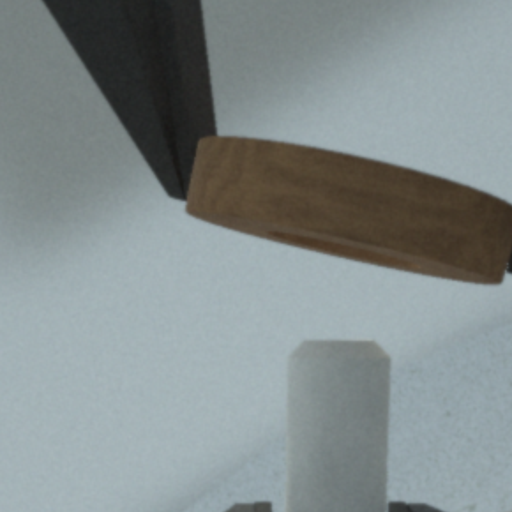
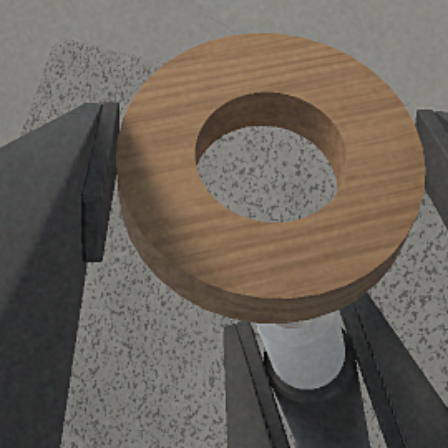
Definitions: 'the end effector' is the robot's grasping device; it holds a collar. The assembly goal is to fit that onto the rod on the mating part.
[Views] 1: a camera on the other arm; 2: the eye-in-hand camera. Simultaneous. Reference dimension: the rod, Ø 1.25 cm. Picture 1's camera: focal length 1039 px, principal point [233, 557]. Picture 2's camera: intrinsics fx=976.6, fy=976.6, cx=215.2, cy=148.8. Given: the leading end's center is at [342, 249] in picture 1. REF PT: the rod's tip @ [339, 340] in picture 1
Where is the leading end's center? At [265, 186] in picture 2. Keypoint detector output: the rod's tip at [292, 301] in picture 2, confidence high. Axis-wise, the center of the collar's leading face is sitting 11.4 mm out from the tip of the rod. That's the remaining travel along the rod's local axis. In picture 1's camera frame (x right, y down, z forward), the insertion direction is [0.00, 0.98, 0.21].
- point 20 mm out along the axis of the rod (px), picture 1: [342, 163]
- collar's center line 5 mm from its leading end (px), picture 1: [351, 210]
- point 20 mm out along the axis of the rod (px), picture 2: [275, 243]
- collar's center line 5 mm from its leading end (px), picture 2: [268, 168]
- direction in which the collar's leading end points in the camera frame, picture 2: [-0.04, 0.53, 0.85]
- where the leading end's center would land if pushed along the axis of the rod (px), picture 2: [275, 221]
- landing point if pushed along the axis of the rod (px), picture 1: [340, 339]
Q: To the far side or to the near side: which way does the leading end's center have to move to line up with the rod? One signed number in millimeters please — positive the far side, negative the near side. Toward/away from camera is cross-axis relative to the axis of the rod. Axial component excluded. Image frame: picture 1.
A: -13.3
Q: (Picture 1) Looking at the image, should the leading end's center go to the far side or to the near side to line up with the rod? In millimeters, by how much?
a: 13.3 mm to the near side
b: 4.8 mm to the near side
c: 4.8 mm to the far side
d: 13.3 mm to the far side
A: a
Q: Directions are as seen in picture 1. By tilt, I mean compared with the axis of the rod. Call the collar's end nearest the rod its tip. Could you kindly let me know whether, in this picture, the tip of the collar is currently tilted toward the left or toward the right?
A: The tip is tilted toward the left.
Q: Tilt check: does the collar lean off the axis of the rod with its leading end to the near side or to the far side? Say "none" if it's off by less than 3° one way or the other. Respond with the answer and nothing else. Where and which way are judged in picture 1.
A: none
